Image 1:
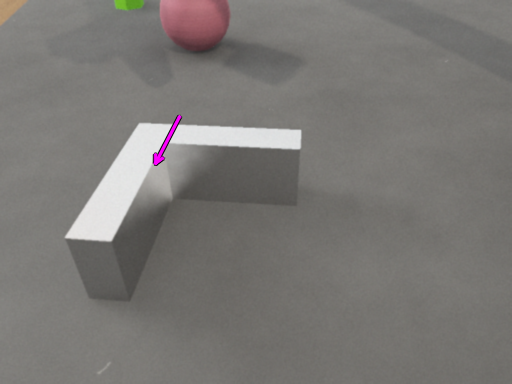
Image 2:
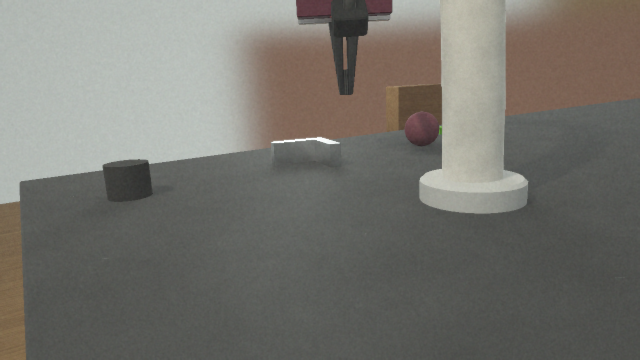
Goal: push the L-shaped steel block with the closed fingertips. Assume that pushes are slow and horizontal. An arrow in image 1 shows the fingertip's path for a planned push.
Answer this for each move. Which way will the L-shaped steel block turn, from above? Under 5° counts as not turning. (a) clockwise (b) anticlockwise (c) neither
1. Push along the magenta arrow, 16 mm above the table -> b
